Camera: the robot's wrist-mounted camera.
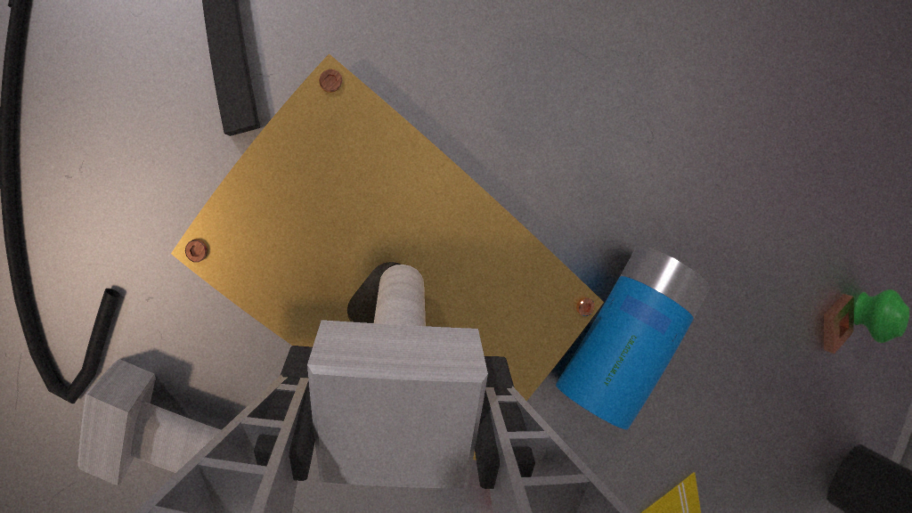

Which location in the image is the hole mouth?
[380, 297]
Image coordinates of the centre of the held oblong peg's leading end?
[400, 300]
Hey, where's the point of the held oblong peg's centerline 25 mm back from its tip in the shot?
[398, 355]
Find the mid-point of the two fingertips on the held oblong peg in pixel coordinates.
[397, 365]
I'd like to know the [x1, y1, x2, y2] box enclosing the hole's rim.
[347, 261, 413, 332]
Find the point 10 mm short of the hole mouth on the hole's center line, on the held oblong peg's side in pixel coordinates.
[385, 307]
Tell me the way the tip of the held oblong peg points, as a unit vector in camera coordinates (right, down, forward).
[-0.08, -0.39, 0.92]
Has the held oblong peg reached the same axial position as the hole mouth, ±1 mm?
no
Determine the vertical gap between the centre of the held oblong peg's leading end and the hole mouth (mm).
10.0
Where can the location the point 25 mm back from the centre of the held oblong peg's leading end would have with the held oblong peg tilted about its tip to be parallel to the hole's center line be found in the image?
[422, 330]
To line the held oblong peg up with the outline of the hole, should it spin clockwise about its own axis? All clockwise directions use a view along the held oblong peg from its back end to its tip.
yes
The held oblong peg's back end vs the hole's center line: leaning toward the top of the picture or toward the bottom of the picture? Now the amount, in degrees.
13° down
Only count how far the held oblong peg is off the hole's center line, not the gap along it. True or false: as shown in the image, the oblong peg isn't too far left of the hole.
True
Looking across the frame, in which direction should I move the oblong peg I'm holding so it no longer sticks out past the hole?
To the left.
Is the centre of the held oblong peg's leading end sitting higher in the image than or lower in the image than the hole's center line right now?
higher
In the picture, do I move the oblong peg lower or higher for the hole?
Move it lower in the picture.
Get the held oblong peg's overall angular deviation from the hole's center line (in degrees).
18
